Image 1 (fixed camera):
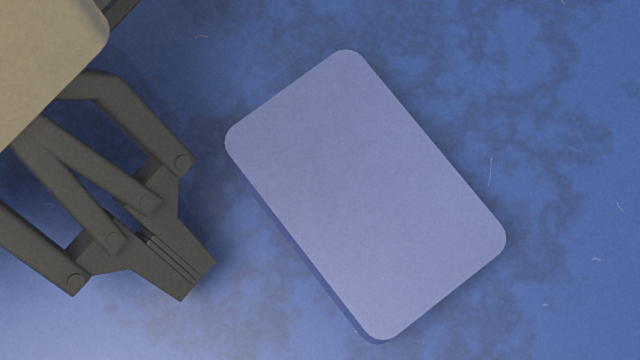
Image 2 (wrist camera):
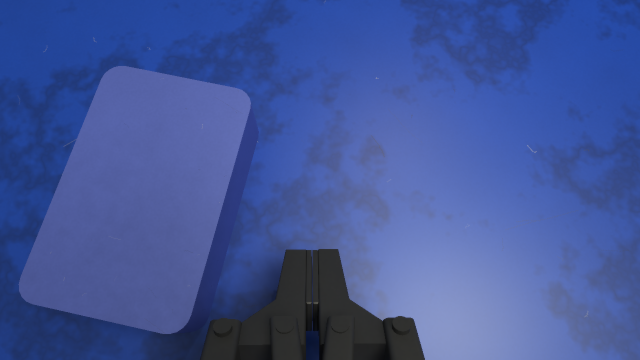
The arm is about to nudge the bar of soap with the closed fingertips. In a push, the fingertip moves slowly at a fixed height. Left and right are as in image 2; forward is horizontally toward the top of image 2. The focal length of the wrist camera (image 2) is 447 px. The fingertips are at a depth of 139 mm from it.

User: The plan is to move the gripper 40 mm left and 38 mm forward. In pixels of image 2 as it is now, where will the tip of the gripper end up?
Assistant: (192, 147)

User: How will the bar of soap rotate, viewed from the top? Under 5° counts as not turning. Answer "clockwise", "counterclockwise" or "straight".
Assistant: counterclockwise
